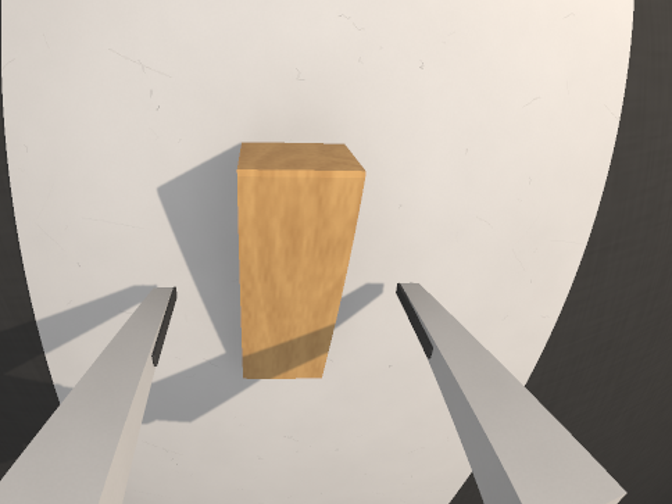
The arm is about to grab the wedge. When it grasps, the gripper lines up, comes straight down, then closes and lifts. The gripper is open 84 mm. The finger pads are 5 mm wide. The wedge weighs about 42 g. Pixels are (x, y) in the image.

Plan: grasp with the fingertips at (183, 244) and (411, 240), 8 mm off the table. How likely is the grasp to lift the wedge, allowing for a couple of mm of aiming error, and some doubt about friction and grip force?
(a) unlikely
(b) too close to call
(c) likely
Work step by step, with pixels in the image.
Way in: clear.
The fingers overlap it by 15 mm from their tips.
Width at the pads: 35 mm
Once gripped, the pads press on it head-on.
Weight: about 42 g
Center of mass: (291, 257), 4 mm horizontally from the middle of where it's gripped
The pads can hold that.
Answer: c
